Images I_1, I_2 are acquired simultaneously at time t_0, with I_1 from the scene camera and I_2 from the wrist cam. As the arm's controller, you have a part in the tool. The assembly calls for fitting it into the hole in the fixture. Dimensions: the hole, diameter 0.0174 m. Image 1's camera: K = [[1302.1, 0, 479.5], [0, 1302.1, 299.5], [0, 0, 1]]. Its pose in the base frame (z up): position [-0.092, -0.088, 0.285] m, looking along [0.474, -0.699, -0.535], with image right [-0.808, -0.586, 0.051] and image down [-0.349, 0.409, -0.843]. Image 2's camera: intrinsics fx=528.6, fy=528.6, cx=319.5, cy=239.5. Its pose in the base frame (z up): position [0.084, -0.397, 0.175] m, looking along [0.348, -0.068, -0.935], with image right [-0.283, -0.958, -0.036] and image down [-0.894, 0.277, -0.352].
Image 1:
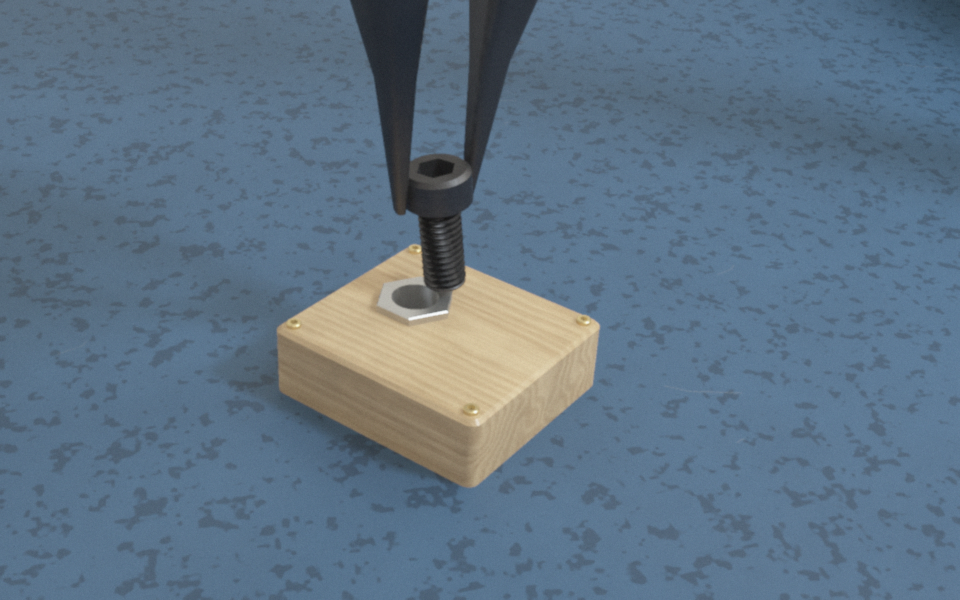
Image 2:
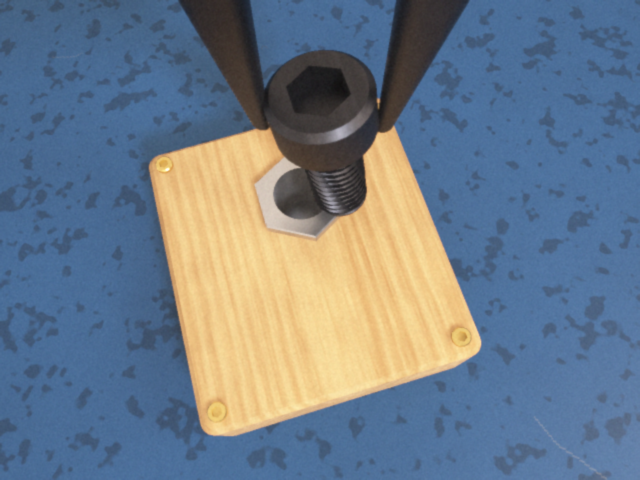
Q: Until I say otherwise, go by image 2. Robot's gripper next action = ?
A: Tilt the part's top 6 degrees to the right and 2 degrees toward the viewer, pivoting on its lower end. Move the part 11.6 mm to the left and 3.0 mm away from the viewer. Then slide it straight in.
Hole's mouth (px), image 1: x=415, y=296
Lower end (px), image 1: x=444, y=281
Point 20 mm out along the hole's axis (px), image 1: x=416, y=249
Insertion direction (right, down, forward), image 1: [-0.05, 0.84, 0.54]
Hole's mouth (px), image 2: x=301, y=193
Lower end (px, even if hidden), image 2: x=340, y=193
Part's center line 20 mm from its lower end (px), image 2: x=332, y=157
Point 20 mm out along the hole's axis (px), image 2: x=296, y=160
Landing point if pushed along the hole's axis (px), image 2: x=340, y=199
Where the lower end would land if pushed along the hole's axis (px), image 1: x=444, y=290
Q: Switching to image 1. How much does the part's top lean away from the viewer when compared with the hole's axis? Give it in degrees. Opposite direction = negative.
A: -2
